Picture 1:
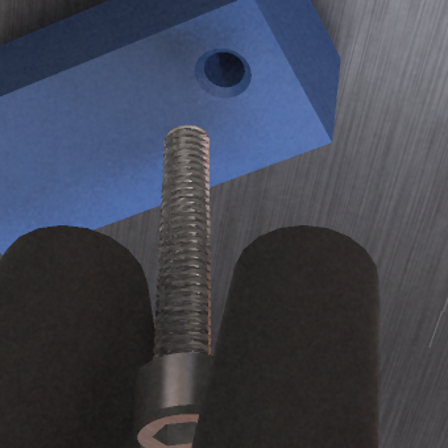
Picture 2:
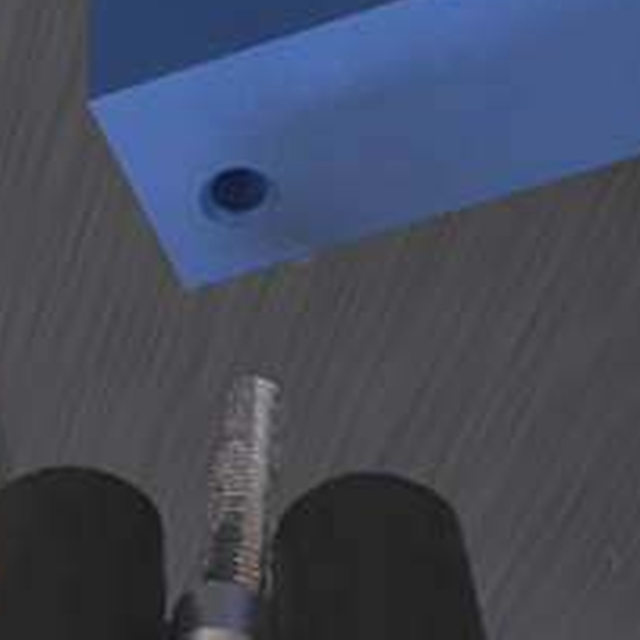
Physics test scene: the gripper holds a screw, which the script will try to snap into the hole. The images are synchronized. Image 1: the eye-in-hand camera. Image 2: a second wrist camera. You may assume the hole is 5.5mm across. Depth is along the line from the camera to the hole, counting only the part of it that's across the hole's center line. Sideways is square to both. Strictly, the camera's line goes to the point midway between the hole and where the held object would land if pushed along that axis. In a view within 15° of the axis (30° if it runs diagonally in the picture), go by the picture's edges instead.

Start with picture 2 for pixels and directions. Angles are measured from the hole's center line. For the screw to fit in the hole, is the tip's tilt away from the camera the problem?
Yes
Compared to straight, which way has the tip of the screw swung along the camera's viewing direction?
Away from the camera
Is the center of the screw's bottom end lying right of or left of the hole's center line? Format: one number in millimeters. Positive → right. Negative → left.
0
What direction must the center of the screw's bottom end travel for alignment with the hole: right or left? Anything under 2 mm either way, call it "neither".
neither
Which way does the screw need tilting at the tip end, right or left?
Left
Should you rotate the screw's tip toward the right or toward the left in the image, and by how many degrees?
Toward the left, 7.5°
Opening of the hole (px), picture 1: [223, 73]
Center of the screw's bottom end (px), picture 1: [186, 138]
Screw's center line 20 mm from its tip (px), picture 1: [183, 303]
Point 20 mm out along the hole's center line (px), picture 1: [191, 160]
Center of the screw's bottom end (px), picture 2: [256, 401]
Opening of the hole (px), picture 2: [239, 198]
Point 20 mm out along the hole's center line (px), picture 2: [257, 368]
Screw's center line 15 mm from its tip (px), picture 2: [241, 519]
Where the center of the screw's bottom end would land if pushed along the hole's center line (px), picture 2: [238, 224]
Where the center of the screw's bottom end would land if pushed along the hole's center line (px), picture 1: [220, 51]
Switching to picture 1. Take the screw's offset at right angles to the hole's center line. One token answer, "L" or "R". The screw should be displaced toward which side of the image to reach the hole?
R
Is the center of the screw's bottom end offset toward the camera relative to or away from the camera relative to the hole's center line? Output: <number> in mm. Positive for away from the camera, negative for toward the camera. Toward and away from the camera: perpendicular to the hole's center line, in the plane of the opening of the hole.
-3
